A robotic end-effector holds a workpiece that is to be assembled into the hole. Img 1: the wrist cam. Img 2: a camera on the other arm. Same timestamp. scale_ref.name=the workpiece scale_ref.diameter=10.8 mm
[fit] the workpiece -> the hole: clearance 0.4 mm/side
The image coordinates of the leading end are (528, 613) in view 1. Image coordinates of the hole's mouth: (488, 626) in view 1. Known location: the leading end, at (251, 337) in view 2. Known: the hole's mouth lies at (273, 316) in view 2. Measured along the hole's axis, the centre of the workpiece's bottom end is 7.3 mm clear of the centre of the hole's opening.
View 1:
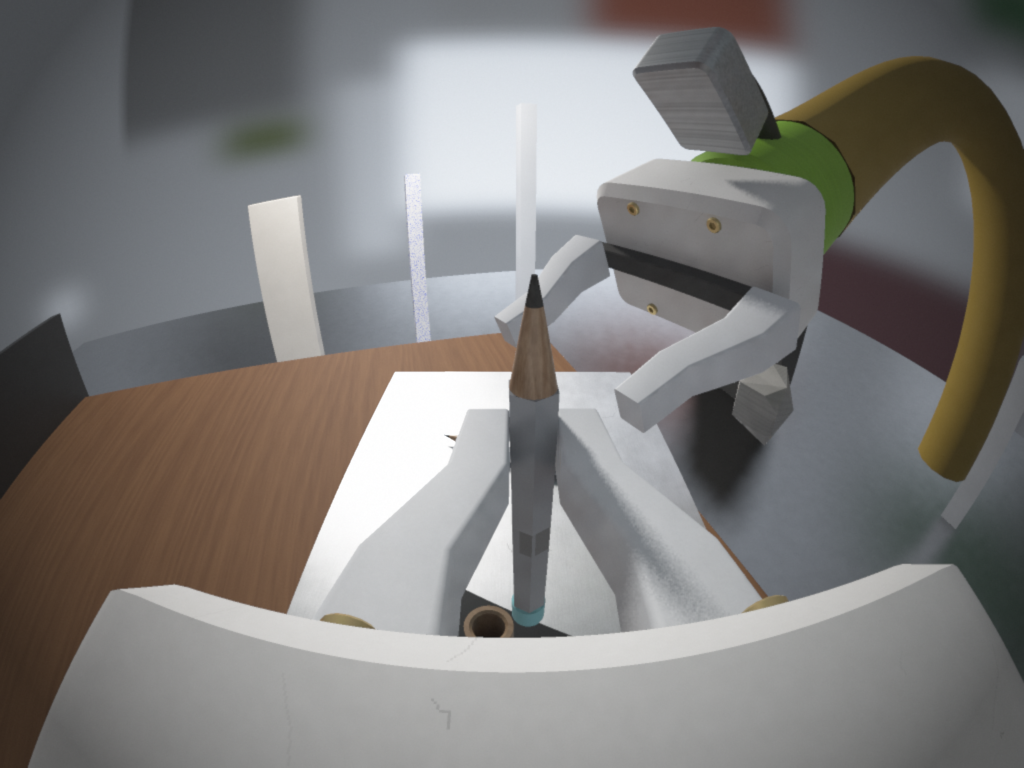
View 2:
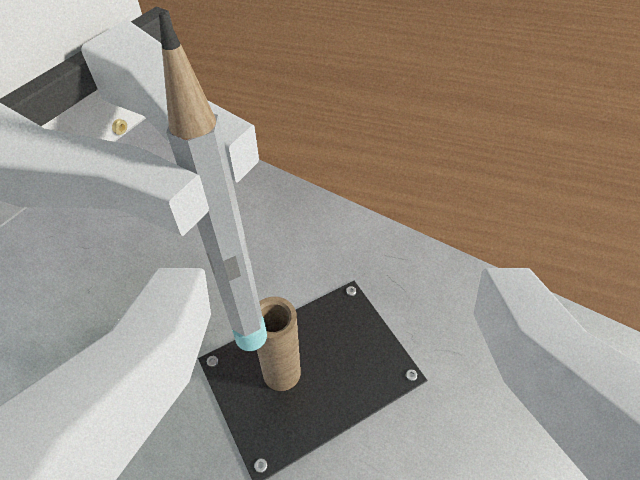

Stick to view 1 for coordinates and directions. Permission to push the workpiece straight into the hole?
No. Swing the workpiece's top 2° away from the camera, pivoting on its leading end. Move the workpiece 13.6 mm left and 0.8 mm toward the camera. Then slide it straight in.
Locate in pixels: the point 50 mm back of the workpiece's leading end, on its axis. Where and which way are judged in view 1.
(530, 523)
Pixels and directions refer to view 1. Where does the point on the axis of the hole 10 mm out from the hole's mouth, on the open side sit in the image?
(487, 612)
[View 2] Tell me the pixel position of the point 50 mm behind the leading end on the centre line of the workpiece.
(226, 248)
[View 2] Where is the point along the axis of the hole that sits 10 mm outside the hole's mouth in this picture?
(271, 303)
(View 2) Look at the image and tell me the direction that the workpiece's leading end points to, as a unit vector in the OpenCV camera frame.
[0.02, 0.63, 0.78]
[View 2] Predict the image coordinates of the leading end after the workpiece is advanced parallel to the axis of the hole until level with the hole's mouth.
(253, 346)
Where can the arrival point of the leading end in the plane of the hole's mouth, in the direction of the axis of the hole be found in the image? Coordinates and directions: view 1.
(527, 623)
